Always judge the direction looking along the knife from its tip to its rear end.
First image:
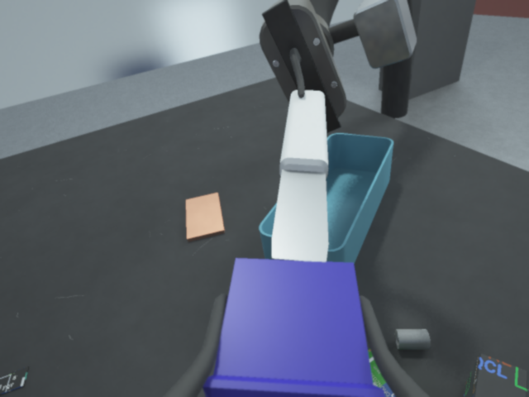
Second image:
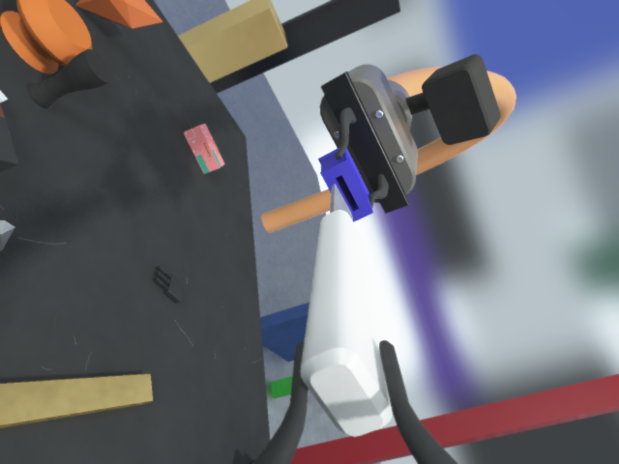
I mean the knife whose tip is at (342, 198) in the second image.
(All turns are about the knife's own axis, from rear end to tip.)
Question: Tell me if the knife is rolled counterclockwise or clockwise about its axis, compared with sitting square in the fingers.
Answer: clockwise
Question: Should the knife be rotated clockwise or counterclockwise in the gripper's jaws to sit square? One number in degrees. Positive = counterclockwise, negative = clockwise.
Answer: +28.5
